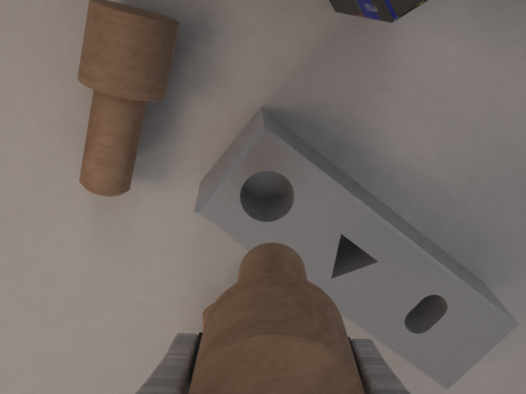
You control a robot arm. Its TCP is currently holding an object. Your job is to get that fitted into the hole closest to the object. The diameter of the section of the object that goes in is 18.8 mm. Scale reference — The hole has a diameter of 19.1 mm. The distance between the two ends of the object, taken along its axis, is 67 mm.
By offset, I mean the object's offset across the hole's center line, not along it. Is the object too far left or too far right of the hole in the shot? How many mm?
Left, 1.2 mm

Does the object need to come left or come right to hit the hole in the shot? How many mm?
Right, 1.2 mm

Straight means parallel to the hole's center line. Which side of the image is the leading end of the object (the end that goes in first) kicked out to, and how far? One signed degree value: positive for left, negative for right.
-2°

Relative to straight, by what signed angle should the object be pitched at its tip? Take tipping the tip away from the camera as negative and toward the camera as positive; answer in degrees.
+7°

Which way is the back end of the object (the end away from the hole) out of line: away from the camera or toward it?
Toward it

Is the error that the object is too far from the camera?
Yes
